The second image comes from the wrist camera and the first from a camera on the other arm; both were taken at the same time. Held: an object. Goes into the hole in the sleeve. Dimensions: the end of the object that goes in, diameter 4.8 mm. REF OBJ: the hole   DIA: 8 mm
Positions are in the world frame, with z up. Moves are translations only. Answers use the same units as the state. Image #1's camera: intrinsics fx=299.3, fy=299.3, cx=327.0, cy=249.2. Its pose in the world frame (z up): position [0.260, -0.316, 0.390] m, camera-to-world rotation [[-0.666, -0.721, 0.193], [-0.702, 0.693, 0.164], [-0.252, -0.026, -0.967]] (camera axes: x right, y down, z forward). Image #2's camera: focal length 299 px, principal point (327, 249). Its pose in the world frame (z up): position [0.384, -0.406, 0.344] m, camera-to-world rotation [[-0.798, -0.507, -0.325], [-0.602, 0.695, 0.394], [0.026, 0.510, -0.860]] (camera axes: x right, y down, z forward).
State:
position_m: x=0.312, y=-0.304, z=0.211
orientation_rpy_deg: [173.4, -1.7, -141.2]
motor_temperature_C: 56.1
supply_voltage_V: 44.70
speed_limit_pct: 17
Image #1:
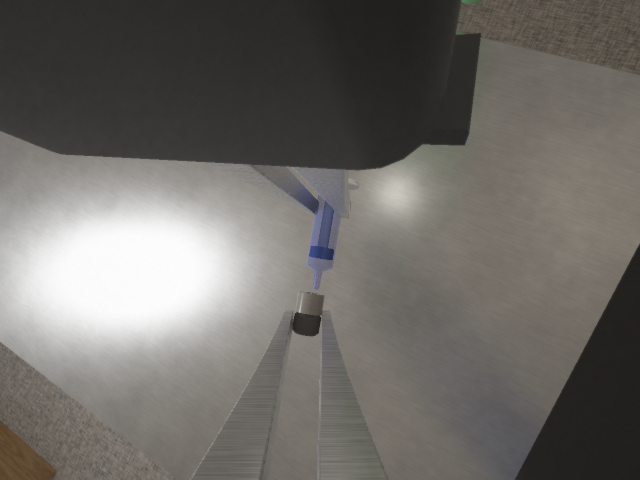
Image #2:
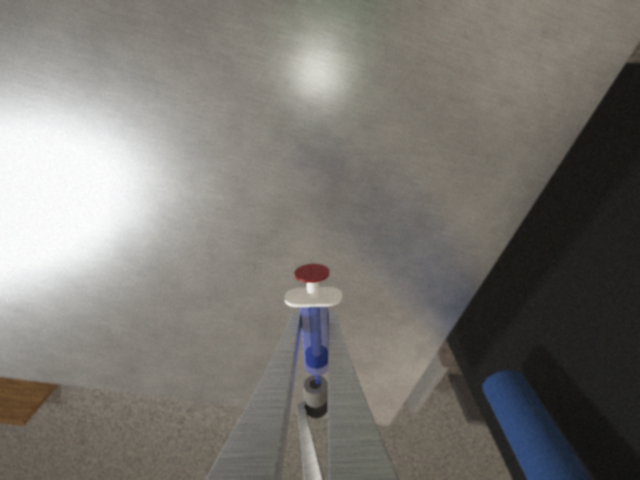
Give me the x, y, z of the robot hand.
x=0.312, y=-0.304, z=0.211

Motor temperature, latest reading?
56.1 C
